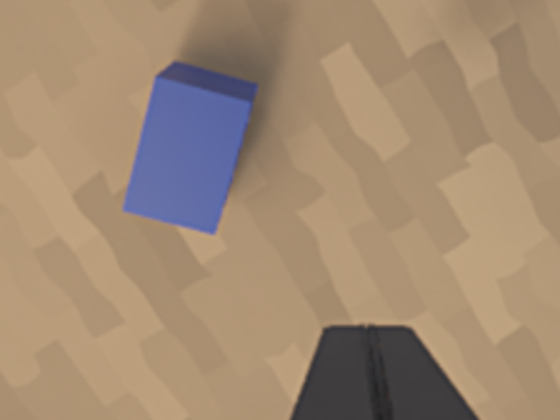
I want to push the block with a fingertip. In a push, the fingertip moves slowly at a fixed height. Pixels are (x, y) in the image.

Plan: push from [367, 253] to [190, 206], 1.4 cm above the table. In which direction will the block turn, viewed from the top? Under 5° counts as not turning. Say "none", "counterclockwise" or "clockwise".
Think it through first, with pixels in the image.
In the image, it goes mostly left.
The center of mass is at [193, 144].
The push's line passes below the center of mass.
Pushing left, below the center of mass, turns it clockwise.
Answer: clockwise
